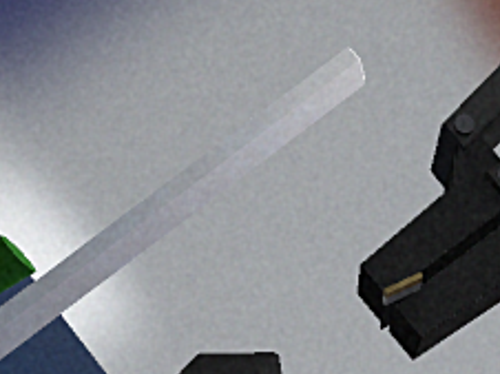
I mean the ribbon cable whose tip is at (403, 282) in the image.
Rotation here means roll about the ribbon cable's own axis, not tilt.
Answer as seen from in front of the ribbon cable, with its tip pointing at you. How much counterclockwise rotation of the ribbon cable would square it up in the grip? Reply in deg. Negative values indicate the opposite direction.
13

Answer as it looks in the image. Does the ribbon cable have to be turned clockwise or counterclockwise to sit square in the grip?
Counterclockwise

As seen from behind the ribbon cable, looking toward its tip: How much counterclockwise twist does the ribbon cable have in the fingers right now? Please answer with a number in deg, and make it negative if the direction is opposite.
13

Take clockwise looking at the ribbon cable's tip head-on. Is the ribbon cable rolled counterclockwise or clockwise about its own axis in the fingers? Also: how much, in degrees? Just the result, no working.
Clockwise, 13 degrees
